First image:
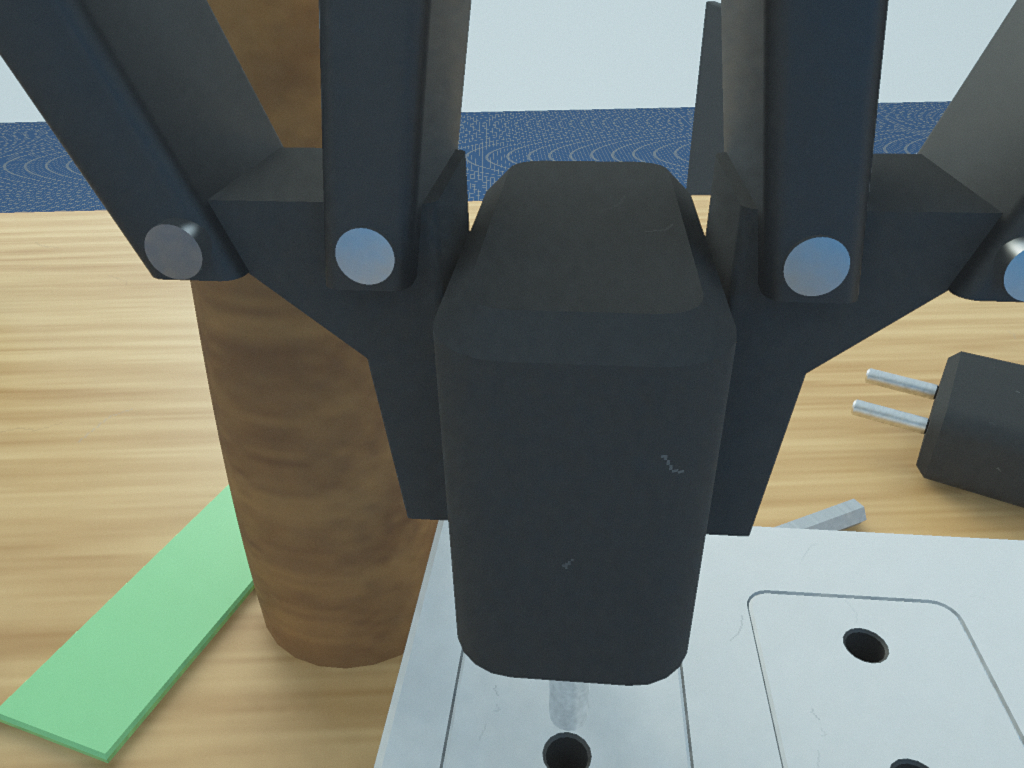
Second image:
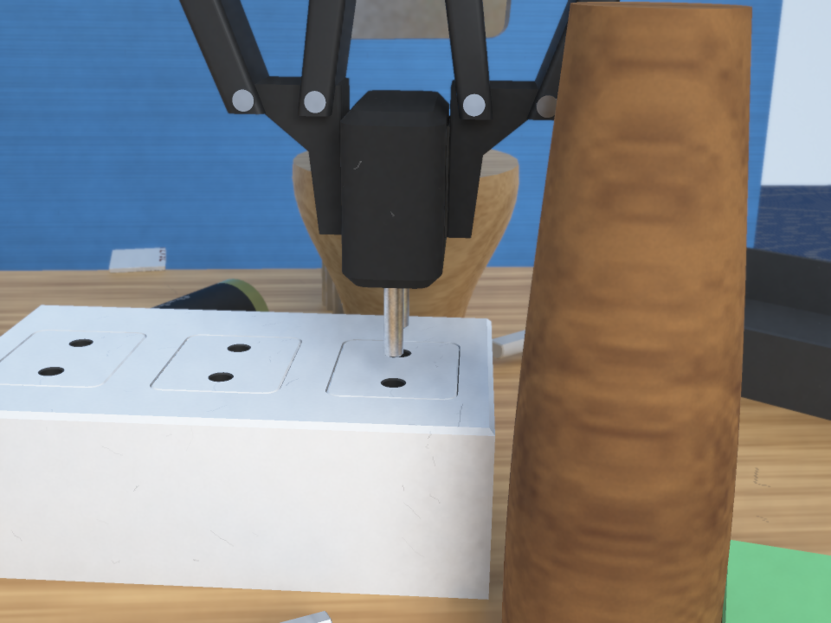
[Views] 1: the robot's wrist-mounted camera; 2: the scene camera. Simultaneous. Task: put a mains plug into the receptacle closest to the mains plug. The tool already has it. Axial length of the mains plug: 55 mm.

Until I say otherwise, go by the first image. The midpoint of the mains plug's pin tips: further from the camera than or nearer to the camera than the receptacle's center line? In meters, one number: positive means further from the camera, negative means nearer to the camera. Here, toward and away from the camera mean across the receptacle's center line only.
0.0003
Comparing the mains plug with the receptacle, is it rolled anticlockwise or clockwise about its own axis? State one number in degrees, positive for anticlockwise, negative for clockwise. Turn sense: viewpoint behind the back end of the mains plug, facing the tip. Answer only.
0
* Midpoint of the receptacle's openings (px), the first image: [569, 685]
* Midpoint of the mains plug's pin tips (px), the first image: [570, 647]
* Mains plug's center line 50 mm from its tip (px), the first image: [584, 276]
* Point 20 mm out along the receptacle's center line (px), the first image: [573, 574]
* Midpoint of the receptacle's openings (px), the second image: [396, 367]
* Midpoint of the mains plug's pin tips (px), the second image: [396, 340]
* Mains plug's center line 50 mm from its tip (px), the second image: [398, 125]
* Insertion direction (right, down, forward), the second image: [-0.01, 0.95, 0.32]
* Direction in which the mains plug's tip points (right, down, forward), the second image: [-0.01, 0.95, 0.32]
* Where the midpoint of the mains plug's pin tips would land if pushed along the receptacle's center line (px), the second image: [396, 367]
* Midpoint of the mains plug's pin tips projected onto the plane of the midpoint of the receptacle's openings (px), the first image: [569, 682]
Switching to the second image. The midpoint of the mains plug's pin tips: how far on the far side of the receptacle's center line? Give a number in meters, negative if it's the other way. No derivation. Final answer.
-0.0003
